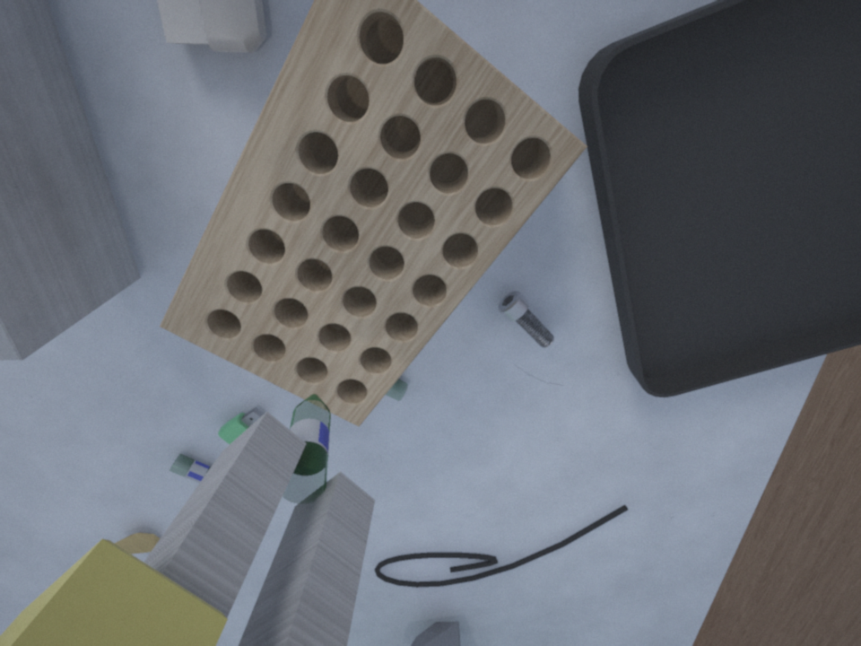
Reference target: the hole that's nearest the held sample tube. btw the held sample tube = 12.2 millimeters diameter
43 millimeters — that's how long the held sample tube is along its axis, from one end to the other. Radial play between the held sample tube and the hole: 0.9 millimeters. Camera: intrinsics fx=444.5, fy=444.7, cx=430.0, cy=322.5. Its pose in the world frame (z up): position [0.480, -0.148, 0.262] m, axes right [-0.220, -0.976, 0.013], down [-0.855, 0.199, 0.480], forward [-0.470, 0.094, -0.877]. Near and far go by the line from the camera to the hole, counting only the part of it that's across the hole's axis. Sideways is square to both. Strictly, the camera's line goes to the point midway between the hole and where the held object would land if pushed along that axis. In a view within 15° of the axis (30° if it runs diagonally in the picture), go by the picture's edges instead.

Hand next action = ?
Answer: Tilt the held sample tube's tail end 6° left and 8° farther from the camera, pivoting on its tip. Move the held sample tube 0.08 cm farther from the camera. Then push it straight in.

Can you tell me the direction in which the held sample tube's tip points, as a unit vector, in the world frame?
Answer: [-0.06, 0.17, -0.98]

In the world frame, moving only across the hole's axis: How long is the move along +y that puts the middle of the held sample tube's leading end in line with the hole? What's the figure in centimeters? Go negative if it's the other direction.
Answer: +0.05

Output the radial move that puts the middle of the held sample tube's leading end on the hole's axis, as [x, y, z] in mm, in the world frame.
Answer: [-0.6, 0.5, 0.0]

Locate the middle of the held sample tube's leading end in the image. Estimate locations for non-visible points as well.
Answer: (314, 397)

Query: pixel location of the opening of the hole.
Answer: (334, 338)

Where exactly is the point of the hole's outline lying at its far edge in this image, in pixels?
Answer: (330, 351)

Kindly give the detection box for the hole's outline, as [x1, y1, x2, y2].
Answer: [318, 324, 350, 352]

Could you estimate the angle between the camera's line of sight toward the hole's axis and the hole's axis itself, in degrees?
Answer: 32

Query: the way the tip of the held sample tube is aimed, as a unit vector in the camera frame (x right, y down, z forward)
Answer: [-0.17, -0.39, 0.91]

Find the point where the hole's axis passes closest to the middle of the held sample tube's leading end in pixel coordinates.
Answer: (313, 399)

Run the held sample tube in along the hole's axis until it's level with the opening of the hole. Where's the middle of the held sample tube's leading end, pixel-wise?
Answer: (335, 337)

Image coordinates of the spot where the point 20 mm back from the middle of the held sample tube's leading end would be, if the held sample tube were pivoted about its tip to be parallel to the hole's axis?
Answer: (300, 438)
